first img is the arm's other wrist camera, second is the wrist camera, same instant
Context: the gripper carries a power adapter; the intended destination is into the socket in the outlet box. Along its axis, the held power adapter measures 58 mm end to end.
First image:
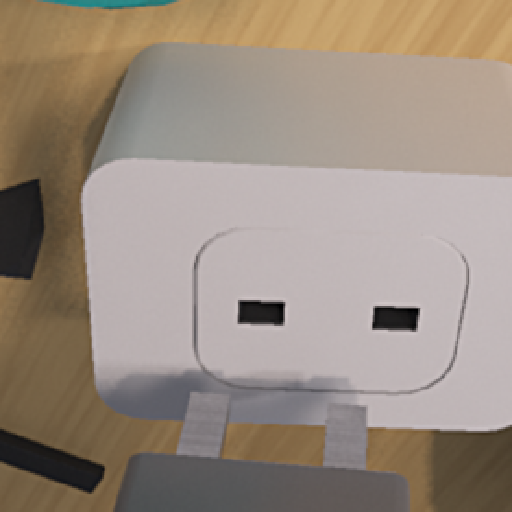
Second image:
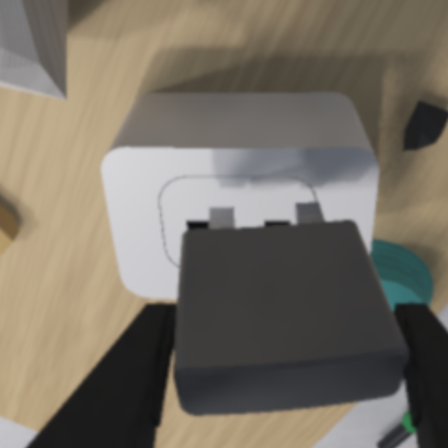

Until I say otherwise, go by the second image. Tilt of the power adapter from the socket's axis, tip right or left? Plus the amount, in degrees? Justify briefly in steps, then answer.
Tip at (264, 210)
50 mm back along its center line: (288, 358)
If it were straight, that would be at (270, 359)
The difference has a component of 18.3 px right
At about 5.47 px/mm, that's 18.3 / 5.47 = 3.3 mm
Its back end leans asin(3.3 / 50) = 4° that way, so its tip points left
=> 4 deg left
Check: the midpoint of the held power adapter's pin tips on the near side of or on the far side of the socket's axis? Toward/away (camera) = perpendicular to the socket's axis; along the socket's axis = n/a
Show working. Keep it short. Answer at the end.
The second image: tip at (264, 210), socket at (238, 228)
The first image: tip at (279, 405), socket at (328, 315)
Let g be the gap along the axis, d the offset away from the second image's camera, and s the offset to the right in the second image
s ≈ 7.0 mm
In the second image it looks -5.0 mm out along the axis: 0.6 g + 0.8 d - 0.03 s = -5.0
In the first image it looks 13.9 mm out along the axis: 0.69 g - 0.72 d - 0.08 s = 13.9
Solving: g = 8.3 mm, d = -12.2 mm
=> near side
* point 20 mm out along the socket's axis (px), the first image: (330, 413)
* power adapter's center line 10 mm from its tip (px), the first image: (272, 457)
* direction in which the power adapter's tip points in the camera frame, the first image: [0.05, -0.48, 0.88]
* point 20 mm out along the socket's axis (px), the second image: (236, 274)
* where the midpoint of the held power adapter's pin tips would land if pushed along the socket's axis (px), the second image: (263, 193)
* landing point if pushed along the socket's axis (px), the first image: (280, 366)
